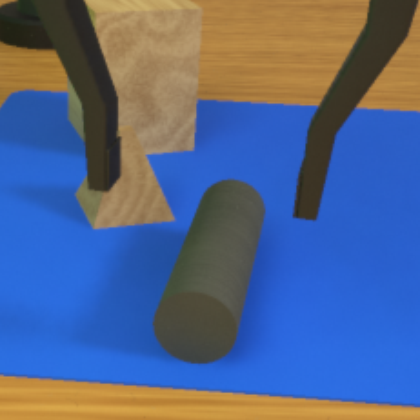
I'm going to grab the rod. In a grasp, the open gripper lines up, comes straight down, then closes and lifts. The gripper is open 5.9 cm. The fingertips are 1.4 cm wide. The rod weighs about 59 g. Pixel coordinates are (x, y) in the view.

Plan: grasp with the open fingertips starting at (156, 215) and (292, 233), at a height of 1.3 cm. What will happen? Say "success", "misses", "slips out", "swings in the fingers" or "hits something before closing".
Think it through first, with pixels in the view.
Way in: clear.
The fingers overlap it by 1.6 cm from their tips.
Width at the pads: 2.8 cm
Once gripped, the pads press on it head-on.
Weight: about 59 g
Center of mass: (215, 261), 3.6 cm horizontally from the middle of where it's gripped
The pads can hold that.
Answer: success
